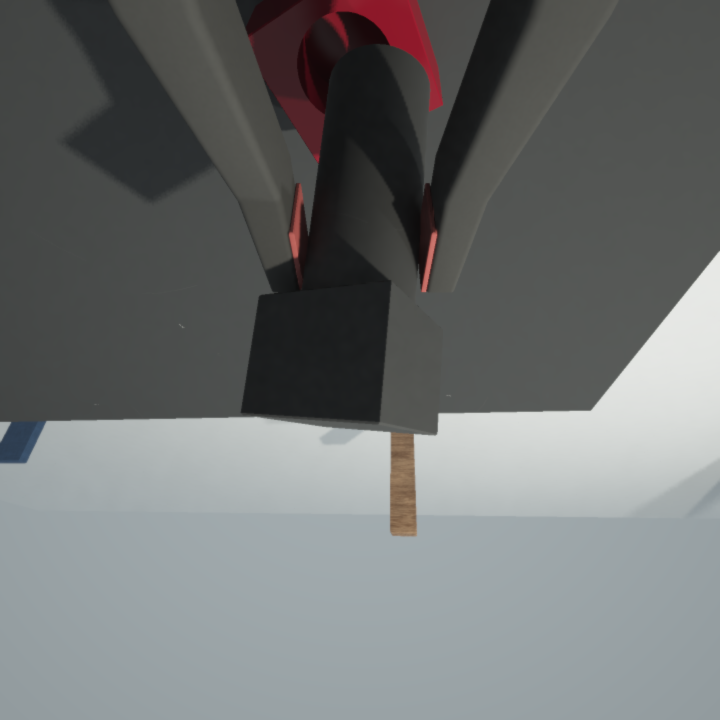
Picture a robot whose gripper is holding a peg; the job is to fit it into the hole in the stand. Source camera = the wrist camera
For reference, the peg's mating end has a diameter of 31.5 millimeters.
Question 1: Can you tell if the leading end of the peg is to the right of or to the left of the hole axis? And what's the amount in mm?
11.2 mm right
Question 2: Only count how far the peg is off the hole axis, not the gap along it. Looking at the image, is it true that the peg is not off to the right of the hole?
No
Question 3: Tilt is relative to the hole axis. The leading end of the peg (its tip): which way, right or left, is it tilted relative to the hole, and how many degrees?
Right, 2°
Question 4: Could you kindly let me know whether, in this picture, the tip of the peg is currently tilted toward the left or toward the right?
The tip is tilted toward the right.
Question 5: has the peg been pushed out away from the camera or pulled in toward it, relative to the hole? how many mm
pulled in toward the camera, 1.0 mm
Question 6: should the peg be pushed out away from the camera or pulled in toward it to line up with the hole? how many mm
pushed out away from the camera, 1.0 mm
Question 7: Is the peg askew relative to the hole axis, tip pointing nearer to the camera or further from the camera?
Nearer
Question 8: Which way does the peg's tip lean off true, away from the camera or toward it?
Toward
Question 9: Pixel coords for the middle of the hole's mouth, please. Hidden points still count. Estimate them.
(345, 71)
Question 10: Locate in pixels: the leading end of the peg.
(379, 92)
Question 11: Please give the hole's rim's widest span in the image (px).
110
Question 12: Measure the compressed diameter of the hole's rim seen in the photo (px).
97
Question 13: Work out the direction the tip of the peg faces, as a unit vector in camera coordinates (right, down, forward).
[0.09, -0.97, 0.21]
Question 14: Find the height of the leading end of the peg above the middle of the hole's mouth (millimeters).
13.2
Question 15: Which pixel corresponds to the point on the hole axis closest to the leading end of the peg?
(343, 91)
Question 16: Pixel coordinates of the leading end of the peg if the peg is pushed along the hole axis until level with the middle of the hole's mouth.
(380, 72)
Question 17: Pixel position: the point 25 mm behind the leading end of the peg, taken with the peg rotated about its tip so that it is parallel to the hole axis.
(378, 136)
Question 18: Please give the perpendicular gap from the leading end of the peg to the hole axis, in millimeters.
11.3
